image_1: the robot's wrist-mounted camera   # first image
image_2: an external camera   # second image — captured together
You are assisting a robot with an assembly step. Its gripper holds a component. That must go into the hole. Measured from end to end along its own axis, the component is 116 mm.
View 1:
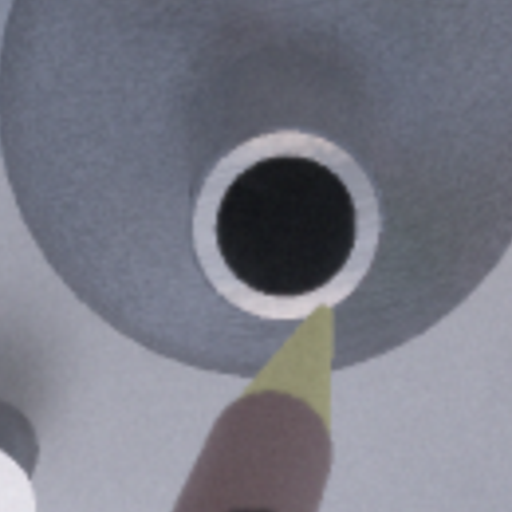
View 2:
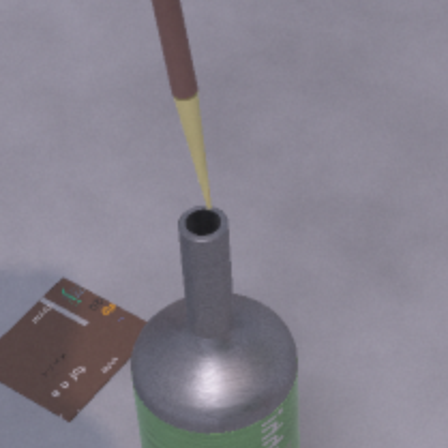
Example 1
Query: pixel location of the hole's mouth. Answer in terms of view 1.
x=286, y=226
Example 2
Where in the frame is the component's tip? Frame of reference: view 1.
x=322, y=313
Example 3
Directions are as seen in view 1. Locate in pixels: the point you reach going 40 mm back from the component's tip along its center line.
x=266, y=460
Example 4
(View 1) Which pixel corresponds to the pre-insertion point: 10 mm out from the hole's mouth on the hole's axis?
x=288, y=257
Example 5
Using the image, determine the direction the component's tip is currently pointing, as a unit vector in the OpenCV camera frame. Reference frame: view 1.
[0.16, -0.36, 0.92]
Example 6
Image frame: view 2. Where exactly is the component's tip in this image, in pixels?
x=209, y=207
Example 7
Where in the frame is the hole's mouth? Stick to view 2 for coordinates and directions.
x=203, y=222
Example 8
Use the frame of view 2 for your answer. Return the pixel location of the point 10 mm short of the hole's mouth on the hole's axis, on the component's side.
x=200, y=194
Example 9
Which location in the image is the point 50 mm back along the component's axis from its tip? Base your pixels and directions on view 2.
x=176, y=50
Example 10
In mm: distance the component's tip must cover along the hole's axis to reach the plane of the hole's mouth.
9 mm
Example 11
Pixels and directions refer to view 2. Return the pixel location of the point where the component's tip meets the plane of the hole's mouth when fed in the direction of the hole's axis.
x=211, y=232
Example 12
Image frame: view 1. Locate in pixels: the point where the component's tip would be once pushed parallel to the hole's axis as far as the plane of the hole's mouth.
x=319, y=283
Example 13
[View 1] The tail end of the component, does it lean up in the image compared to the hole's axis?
yes
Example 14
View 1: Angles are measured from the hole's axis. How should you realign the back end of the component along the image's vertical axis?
Tilt it down
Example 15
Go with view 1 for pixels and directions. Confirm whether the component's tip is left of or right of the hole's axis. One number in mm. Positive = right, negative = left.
2
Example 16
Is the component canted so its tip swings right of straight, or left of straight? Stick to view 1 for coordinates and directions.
Right
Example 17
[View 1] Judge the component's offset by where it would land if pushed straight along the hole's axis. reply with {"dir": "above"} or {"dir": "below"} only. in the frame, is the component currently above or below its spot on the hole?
{"dir": "below"}
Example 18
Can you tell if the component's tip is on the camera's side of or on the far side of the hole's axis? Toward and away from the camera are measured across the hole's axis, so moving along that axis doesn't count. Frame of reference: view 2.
camera's side
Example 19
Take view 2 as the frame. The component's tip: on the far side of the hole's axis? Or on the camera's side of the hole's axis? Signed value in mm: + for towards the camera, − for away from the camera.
4
